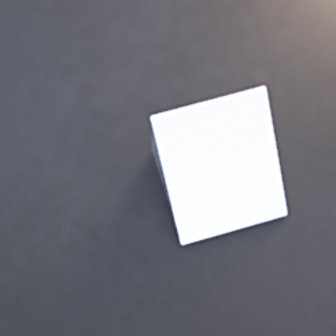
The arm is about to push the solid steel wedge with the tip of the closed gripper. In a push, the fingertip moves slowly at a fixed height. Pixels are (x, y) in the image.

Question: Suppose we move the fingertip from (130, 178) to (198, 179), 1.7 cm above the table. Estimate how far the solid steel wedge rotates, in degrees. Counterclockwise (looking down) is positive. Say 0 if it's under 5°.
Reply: 14
